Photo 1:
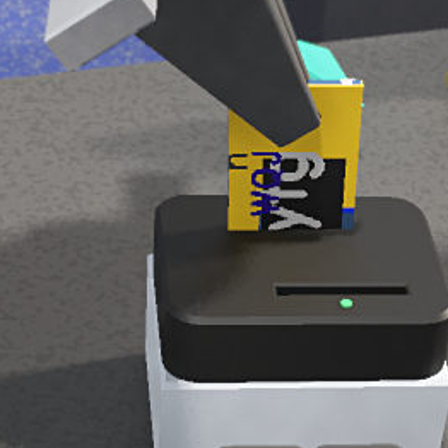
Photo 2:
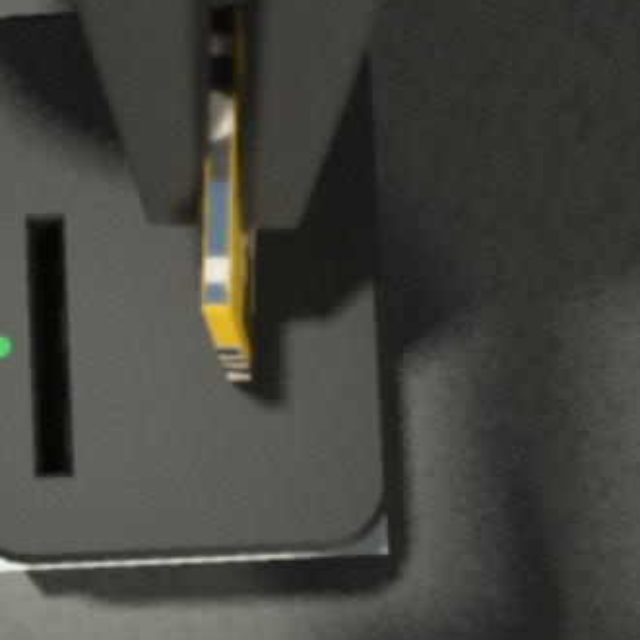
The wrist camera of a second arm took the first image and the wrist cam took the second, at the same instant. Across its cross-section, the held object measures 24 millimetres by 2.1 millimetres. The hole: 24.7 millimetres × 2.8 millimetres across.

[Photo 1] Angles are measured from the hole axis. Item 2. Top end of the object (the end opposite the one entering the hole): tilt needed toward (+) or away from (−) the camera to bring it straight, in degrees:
-3°
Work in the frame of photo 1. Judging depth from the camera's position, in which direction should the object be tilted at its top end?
Away from the camera's position
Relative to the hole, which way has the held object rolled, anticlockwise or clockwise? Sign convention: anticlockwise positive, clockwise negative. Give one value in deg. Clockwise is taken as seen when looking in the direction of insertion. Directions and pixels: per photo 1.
-4
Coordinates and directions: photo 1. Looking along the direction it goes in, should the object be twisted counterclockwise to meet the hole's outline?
Yes.
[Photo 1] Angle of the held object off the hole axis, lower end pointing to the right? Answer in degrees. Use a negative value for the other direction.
3
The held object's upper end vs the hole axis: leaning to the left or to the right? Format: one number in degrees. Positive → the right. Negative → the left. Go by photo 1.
-3
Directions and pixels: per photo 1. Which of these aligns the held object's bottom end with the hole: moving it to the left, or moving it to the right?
right
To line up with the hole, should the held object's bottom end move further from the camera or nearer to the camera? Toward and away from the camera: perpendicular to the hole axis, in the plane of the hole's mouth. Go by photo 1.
nearer
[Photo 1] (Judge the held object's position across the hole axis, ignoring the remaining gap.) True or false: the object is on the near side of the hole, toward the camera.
False
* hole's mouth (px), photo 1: [342, 289]
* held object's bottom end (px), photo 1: [290, 227]
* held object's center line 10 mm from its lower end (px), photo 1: [292, 184]
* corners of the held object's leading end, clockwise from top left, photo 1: [228, 223], [351, 223], [352, 230], [228, 230]
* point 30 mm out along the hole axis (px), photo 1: [361, 148]
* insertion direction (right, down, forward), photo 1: [-0.11, 0.75, 0.66]
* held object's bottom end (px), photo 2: [243, 258]
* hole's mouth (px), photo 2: [49, 344]
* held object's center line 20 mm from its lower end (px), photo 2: [230, 198]
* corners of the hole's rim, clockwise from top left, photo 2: [30, 219], [59, 218], [68, 471], [39, 473]
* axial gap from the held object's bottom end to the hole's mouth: 0.9 mm
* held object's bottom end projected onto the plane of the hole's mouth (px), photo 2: [243, 260]
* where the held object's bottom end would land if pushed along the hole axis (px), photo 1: [290, 230]
